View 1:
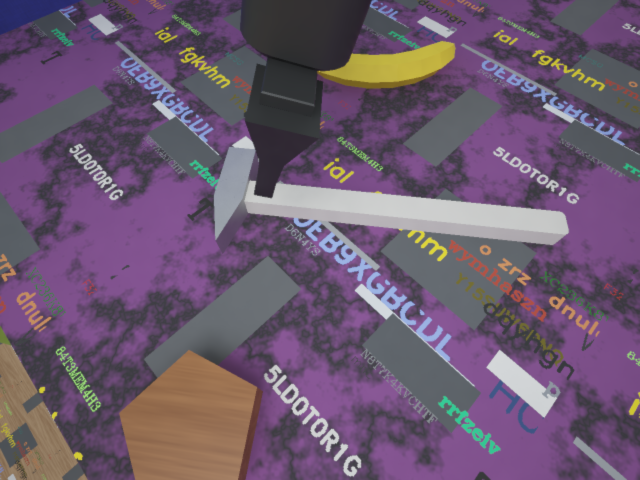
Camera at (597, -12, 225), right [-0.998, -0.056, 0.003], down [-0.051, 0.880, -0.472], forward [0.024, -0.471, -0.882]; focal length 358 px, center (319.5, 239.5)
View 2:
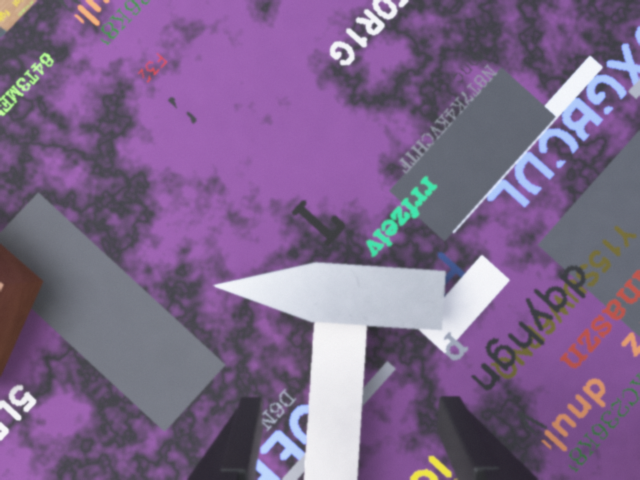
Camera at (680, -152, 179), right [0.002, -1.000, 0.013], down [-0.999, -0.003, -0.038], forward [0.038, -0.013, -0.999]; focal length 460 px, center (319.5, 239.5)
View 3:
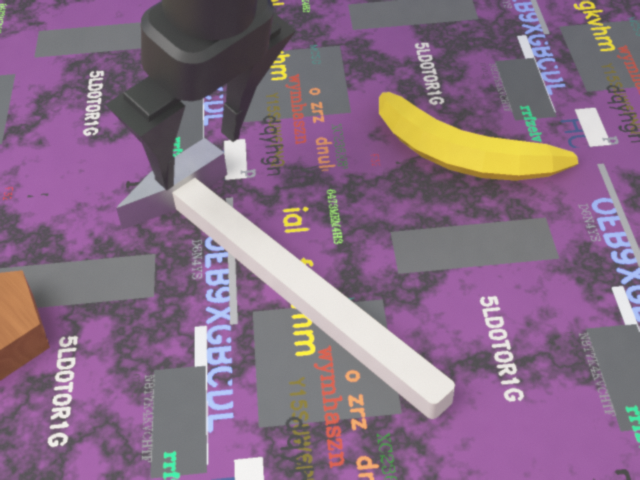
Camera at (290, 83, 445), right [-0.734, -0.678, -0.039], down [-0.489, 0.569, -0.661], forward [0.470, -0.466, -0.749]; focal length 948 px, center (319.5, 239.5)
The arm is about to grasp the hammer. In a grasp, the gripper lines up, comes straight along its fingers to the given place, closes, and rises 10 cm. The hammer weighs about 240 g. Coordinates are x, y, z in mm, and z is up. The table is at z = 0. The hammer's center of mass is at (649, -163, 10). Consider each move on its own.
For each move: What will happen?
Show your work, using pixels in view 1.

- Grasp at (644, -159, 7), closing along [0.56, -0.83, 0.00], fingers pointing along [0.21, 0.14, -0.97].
Open fingertips: (253, 179) and (282, 226)
Their height above the table: 7 mm
Way in: a finger hits the hammer at (252, 160).
Answer: A finger hits the hammer on the way in.

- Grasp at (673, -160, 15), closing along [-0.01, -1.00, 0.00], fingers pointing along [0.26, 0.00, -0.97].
Open fingertips: (219, 219) and (231, 165)
Their height above the table: 15 mm
Way in: a finger hits the hammer at (240, 155).
Answer: A finger hits the hammer on the way in.
